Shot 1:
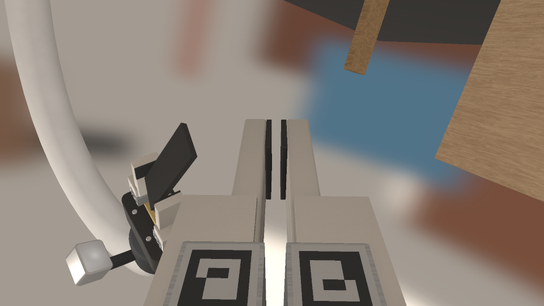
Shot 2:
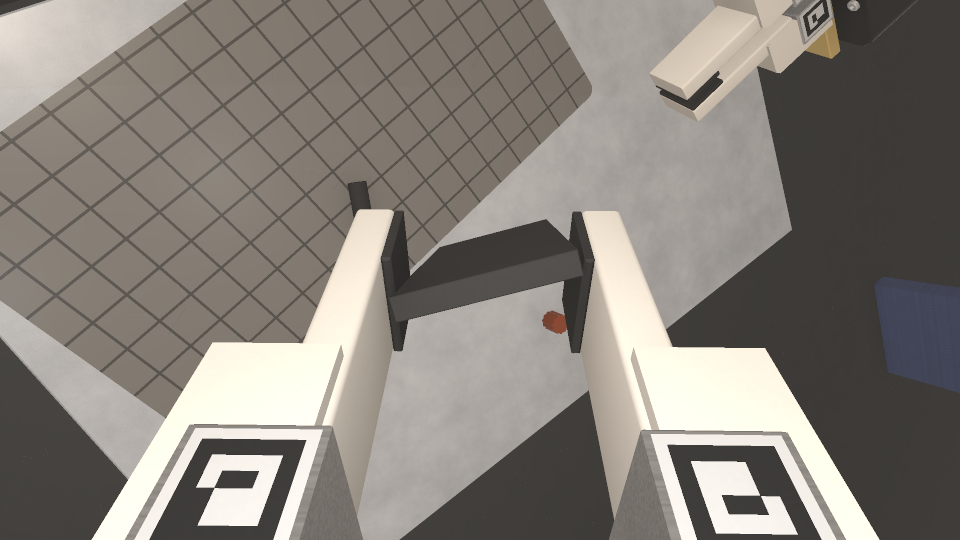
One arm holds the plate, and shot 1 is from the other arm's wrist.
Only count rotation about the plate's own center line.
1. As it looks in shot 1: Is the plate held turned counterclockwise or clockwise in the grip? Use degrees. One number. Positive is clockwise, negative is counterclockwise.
15
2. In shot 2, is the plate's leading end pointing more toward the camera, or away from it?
away
